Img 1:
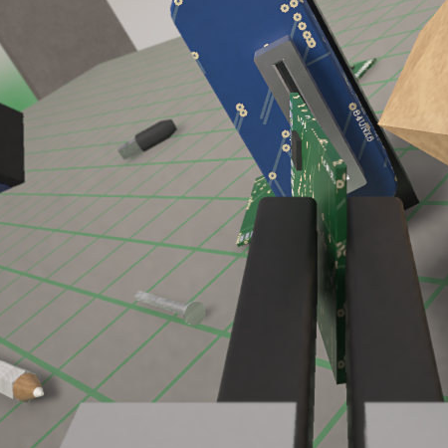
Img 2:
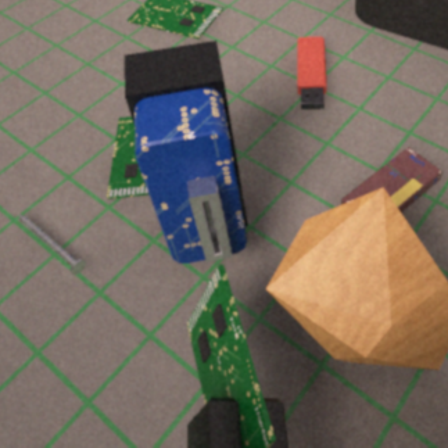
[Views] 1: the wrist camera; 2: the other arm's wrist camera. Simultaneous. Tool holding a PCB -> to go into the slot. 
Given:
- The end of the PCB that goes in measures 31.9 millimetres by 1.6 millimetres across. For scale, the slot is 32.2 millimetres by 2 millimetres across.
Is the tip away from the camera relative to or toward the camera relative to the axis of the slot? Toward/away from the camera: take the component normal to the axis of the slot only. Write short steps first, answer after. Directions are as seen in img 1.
Img 1: tip at (294, 169), slot at (311, 122)
Img 2: tip at (204, 294), slot at (212, 229)
Let g be the gap along the axis, d the offset away from img 1's camera, and s the offset to the right in img 1
s ≈ -4.5 mm
In img 1 it looks 8.9 mm out along the axis: 0.31 g + 0.95 d + 0.04 s = 8.9
In img 2 it looks 19.4 mm out along the axis: 0.83 g + 0.53 d + 0.19 s = 19.4
Solving: g = 23.1 mm, d = 2.0 mm
Answer: Away
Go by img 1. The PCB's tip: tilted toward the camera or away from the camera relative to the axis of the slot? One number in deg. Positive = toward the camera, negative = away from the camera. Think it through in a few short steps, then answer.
Tip at (294, 169)
50 mm back along its center line: (341, 277)
If it were straight, that would be at (300, 303)
The difference has a component of 19.7 px toward the camera
At about 6.53 px/mm, that's 19.7 / 6.53 = 3.0 mm
Its tail end leans asin(3.0 / 50) = 3° that way, so its tip points away from the camera
Answer: -3
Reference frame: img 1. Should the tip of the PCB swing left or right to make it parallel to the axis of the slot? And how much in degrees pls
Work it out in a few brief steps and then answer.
Tip at (294, 169)
50 mm back along its center line: (341, 277)
If it were straight, that would be at (300, 303)
The difference has a component of 42.2 px right
At about 7.33 px/mm, that's 42.2 / 7.33 = 5.8 mm
Its tail end leans asin(5.8 / 50) = 7° that way, so its tip points left
Answer: Right, 7°
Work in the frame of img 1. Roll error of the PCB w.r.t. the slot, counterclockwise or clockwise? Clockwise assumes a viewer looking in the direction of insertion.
Clockwise
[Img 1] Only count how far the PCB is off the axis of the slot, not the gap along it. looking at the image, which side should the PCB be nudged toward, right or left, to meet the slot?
right
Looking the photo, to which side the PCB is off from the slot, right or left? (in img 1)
Left
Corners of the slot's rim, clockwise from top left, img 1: (274, 65), (282, 61), (346, 177), (339, 181)
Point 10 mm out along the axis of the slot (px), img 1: (313, 136)
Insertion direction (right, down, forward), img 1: [-0.06, -0.26, 0.96]
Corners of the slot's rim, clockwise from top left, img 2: (202, 202), (208, 201), (220, 253), (215, 254)
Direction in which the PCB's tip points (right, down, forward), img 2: [-0.34, -0.65, 0.68]
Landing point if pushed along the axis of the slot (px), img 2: (197, 232)
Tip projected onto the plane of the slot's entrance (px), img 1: (293, 133)
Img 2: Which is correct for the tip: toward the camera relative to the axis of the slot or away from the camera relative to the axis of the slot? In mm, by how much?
Away, 0.6 mm
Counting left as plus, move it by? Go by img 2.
-4.9 mm
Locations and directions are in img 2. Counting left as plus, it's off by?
4.9 mm
